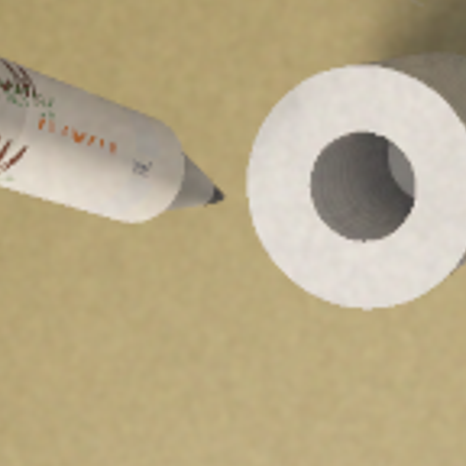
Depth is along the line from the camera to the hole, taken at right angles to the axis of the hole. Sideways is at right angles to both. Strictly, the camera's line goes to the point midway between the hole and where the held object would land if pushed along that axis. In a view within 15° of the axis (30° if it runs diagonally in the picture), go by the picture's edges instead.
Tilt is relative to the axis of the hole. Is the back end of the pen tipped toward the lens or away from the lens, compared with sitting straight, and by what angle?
Away from the lens, 3°
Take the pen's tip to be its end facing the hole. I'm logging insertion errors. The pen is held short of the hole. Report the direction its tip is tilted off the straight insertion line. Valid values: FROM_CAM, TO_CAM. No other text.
TO_CAM
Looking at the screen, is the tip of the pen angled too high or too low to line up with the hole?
Too low
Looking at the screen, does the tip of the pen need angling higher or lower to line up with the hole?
Higher
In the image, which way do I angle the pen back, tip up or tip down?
Tip up
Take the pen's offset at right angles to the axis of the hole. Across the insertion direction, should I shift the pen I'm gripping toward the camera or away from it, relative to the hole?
I should shift it toward the camera.
